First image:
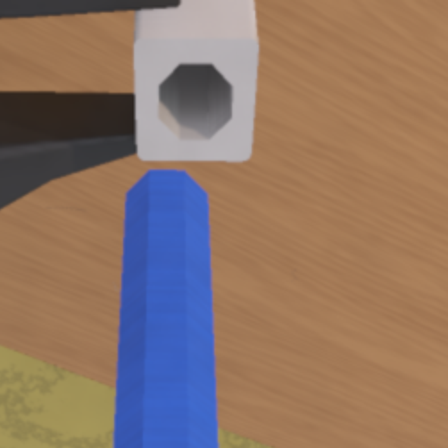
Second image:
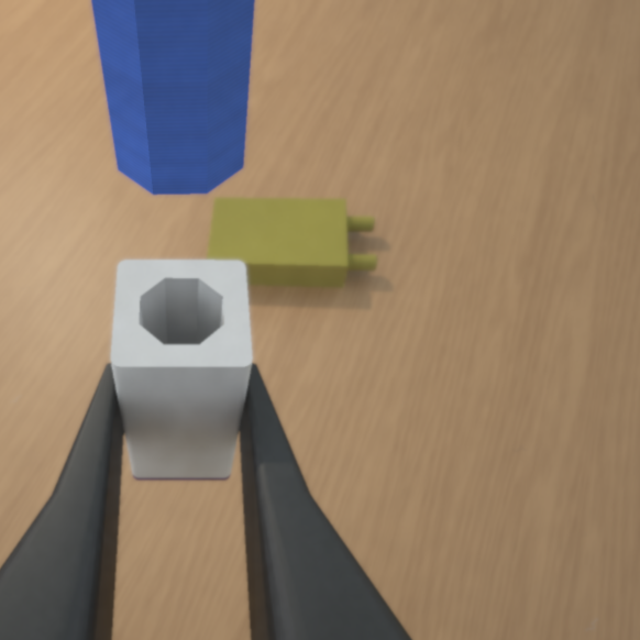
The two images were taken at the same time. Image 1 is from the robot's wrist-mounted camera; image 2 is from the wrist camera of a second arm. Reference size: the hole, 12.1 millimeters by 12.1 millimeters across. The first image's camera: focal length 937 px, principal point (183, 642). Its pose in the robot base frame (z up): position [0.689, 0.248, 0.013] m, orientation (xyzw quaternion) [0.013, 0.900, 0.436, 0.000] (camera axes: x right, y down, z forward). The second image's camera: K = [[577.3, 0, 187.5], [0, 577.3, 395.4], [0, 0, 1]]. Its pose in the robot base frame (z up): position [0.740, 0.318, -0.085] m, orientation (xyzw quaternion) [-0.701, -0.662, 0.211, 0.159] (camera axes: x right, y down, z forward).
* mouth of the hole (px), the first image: (195, 102)
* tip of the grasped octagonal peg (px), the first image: (166, 209)
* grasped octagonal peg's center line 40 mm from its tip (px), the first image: (166, 394)
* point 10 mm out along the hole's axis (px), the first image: (196, 136)
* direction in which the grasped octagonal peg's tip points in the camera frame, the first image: [-0.01, -0.82, 0.57]
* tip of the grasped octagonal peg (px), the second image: (180, 152)
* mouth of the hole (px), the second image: (181, 310)
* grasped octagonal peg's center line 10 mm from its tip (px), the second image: (176, 43)
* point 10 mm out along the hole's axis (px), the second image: (181, 260)
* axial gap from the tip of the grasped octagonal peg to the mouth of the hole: 29.4 mm
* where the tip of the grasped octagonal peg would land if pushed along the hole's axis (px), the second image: (181, 335)
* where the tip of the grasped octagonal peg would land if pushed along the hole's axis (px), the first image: (167, 102)

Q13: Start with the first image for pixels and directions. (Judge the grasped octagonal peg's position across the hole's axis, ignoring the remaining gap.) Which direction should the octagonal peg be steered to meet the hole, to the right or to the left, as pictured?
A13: It should be steered to the right.

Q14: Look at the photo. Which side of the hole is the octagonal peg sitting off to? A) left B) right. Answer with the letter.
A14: A

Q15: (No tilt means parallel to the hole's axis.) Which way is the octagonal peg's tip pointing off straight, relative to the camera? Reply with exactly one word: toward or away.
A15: away

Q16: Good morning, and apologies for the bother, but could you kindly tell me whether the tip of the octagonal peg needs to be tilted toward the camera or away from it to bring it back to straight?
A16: Toward
